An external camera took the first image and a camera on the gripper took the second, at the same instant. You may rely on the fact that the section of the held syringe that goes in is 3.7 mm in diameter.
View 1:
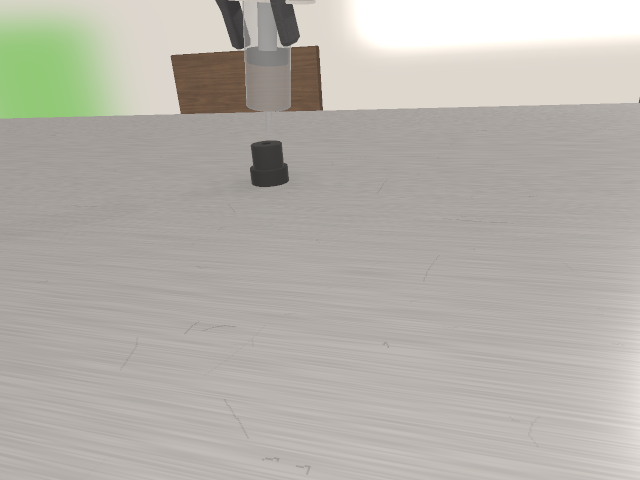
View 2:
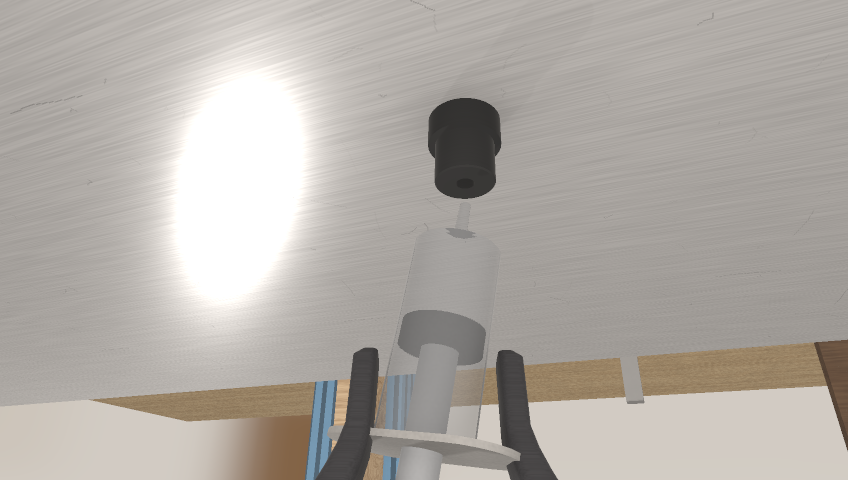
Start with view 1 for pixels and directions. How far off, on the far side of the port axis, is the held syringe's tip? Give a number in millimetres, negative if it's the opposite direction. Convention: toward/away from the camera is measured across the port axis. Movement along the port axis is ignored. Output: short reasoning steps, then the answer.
View 1: tip at (269, 133), port at (266, 143)
View 2: tip at (465, 205), port at (465, 183)
Let g be the gap along the axis, d the offset away from view 1's camera, and s the offset to the right in view 1
s ≈ 2.2 mm
In view 1 it looks 5.3 mm out along the axis: 0.98 g + 0.19 d = 5.3
In view 2 it looks 0.0 mm across the axis (right is positive): 0.66 d - 0.75 s = 0.0
Solving: g = 4.9 mm, d = 2.5 mm
Final answer: 2.5
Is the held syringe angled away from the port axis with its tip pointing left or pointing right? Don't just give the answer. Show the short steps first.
Tip at (269, 133)
50 mm back along its center line: (267, 32)
If it were straight, that would be at (258, 32)
The difference has a component of 8.8 px right
At about 2.04 px/mm, that's 8.8 / 2.04 = 4.3 mm
Its tail end leans asin(4.3 / 50) = 5° that way, so its tip points left
Final answer: Left
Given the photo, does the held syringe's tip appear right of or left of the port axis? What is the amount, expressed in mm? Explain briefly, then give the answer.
Tip at (269, 133), port at (266, 143)
Gap along the axis ≈ 4.9 mm
Pushed straight in, it lands at (270, 142)
Its miss has a component of 4.0 px right
Scale that way ≈ 1.85 px/mm
Offset = 4.0 / 1.85 = 2.2 mm
Final answer: 2.2 mm right
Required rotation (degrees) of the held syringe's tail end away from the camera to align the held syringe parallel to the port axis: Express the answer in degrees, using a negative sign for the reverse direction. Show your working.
If it were straight, the held syringe would be seen about 80° from end-on
It's seen about 72° from end-on
Its tail end leans 80 - 72 = 8° closer to the camera, so its tip points farther from the camera
Final answer: 8
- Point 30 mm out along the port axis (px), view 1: (259, 85)
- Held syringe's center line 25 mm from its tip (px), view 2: (451, 286)
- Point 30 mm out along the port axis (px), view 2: (467, 284)
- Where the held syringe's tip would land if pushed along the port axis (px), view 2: (465, 189)
